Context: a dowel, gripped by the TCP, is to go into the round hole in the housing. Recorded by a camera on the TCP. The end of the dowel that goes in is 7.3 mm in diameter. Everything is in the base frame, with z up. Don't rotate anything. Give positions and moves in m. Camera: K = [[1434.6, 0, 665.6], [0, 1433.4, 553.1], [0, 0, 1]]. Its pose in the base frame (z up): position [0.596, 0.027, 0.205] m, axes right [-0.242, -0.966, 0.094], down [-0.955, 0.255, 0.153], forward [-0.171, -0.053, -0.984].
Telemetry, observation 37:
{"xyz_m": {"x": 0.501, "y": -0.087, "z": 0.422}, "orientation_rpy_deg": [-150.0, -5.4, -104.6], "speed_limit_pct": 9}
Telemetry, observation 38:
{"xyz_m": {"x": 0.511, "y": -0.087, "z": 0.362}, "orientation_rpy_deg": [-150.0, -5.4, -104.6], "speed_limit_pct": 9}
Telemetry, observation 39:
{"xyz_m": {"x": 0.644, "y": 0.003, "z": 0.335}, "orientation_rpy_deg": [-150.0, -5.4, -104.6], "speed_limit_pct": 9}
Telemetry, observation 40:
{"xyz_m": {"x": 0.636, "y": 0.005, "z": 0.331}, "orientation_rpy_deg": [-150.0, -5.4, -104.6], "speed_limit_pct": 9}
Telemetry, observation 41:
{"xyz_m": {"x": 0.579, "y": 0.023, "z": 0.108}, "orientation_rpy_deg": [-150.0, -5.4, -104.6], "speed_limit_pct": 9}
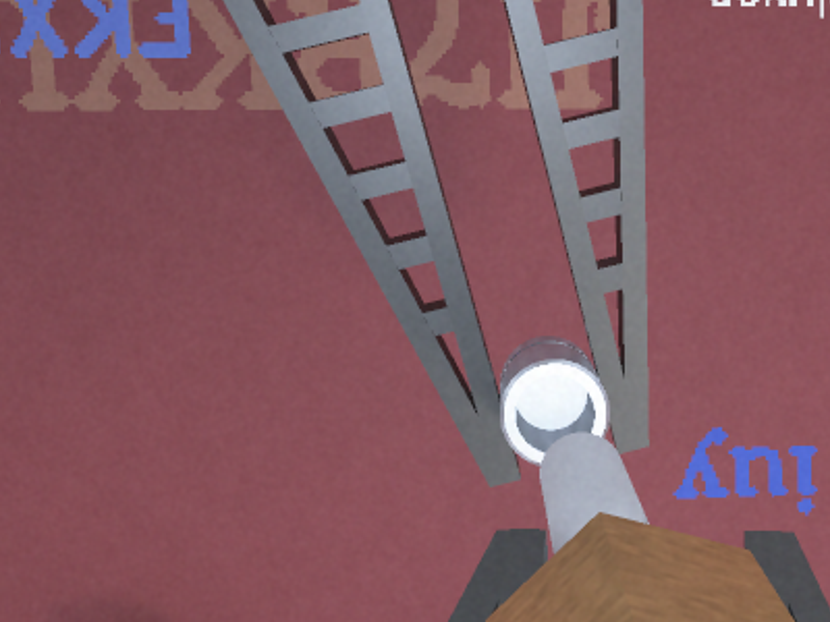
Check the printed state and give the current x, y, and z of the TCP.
{"x": 0.579, "y": 0.023, "z": 0.108}
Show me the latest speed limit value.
9%
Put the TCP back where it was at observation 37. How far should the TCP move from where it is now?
{"x": -0.078, "y": -0.110, "z": 0.314}
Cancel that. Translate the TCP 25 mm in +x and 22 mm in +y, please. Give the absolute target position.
{"x": 0.604, "y": 0.045, "z": 0.108}
